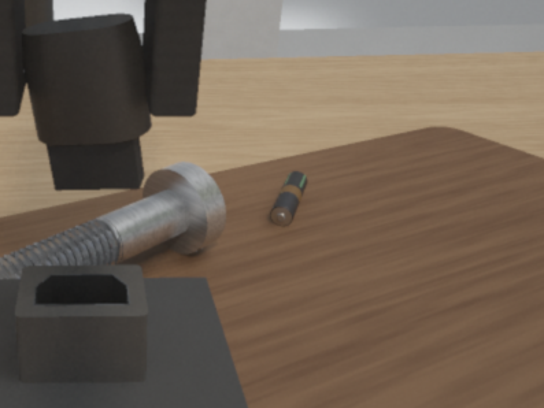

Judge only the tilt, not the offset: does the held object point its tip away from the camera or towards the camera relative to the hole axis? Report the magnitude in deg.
0°
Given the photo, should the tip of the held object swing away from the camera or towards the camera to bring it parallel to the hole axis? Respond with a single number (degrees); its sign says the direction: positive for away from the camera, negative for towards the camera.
0
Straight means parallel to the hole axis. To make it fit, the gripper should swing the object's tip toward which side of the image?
Left
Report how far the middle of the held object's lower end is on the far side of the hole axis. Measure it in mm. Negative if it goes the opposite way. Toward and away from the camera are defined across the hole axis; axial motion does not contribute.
11.7
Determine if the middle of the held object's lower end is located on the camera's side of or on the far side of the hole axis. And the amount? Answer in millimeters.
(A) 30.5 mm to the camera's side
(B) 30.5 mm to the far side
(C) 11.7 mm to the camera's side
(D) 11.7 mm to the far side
D
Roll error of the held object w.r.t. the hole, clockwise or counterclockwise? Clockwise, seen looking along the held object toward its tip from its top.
Clockwise
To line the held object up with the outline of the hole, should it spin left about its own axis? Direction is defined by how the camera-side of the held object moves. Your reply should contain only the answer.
No
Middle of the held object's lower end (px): (101, 180)
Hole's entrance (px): (81, 289)
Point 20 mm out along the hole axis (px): (80, 211)
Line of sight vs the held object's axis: 65°
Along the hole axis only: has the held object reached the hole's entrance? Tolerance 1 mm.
No
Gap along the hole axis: 22.0 mm
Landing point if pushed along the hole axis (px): (101, 260)
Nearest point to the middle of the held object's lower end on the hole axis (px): (80, 203)
